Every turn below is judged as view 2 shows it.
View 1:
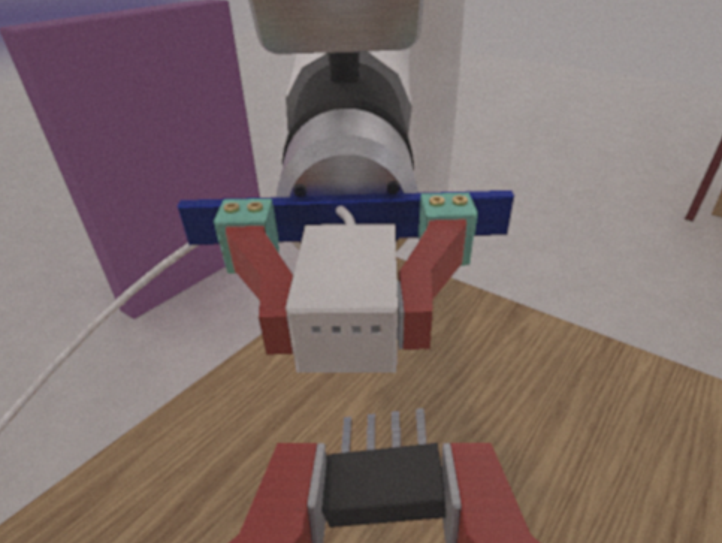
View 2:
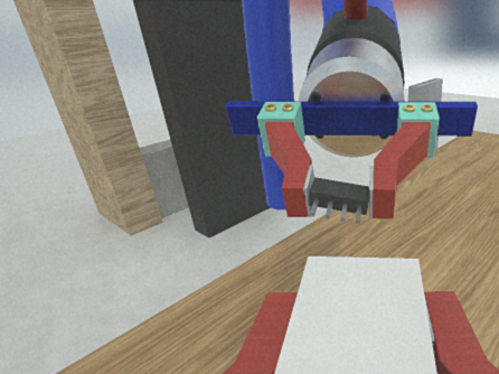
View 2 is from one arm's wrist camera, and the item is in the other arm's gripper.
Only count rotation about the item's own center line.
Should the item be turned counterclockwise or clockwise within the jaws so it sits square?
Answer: counterclockwise
